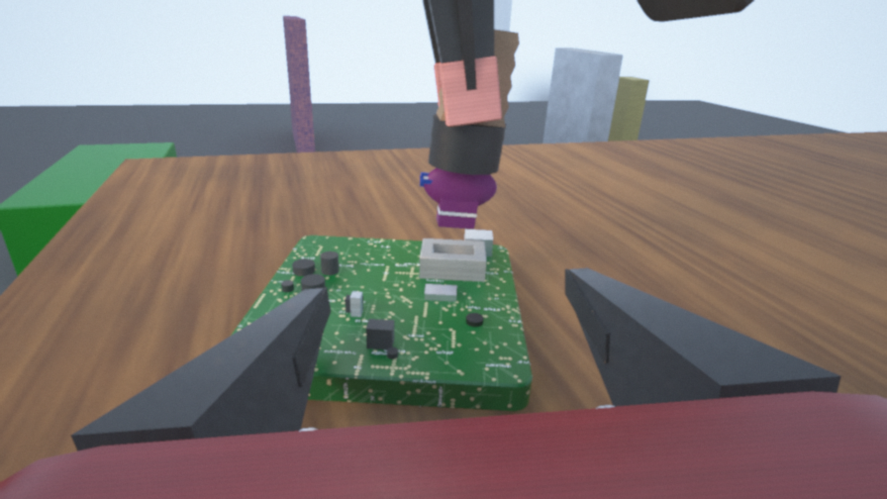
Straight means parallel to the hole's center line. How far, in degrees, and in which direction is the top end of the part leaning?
5° to the right
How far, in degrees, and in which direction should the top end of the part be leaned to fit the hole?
5° to the left
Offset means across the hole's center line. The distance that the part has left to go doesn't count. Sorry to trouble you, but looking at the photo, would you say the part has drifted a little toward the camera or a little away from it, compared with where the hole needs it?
away
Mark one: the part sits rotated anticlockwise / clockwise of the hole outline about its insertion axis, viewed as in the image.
anticlockwise
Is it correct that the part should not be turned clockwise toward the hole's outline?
No
